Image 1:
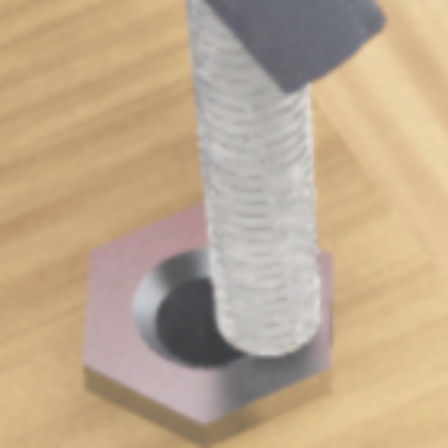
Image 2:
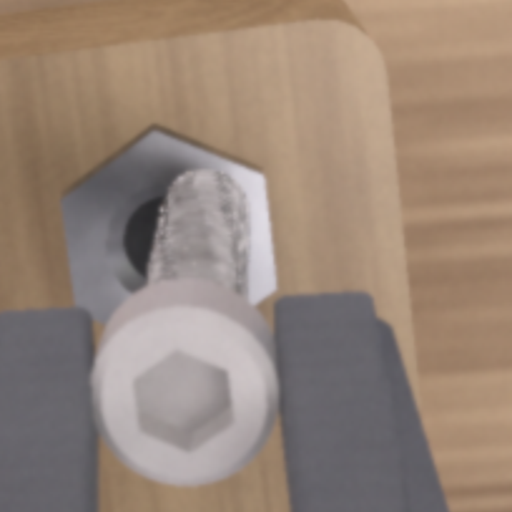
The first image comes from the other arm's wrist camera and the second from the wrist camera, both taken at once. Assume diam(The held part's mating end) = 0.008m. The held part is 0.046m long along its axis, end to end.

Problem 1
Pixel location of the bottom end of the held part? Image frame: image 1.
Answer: (269, 316)
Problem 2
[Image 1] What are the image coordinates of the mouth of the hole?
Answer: (209, 308)
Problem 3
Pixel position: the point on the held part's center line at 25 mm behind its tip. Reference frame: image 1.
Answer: (250, 75)
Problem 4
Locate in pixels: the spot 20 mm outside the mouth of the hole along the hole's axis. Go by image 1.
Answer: (201, 130)
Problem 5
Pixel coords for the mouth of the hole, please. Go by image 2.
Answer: (169, 245)
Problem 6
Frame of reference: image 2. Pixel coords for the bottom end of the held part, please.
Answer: (206, 210)
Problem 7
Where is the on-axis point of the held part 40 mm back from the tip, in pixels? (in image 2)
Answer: (187, 368)
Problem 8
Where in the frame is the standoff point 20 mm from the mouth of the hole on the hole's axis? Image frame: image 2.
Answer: (171, 313)
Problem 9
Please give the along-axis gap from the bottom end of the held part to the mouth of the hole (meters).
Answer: 0.001 m
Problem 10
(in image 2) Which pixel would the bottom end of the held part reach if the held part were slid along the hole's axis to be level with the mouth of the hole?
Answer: (205, 206)
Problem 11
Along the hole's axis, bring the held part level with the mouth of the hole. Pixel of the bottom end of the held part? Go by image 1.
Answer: (269, 327)
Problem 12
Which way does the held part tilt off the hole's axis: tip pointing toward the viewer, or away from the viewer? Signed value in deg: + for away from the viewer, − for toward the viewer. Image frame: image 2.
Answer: -1
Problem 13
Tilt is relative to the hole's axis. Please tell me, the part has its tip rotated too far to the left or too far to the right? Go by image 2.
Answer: Too far to the right.
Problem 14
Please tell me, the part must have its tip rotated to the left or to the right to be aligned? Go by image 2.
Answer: To the left.
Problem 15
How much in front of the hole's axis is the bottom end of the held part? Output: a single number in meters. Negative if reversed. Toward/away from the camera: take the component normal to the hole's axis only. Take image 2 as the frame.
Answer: 0.003
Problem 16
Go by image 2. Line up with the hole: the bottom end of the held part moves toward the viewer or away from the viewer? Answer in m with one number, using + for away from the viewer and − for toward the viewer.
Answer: 0.003
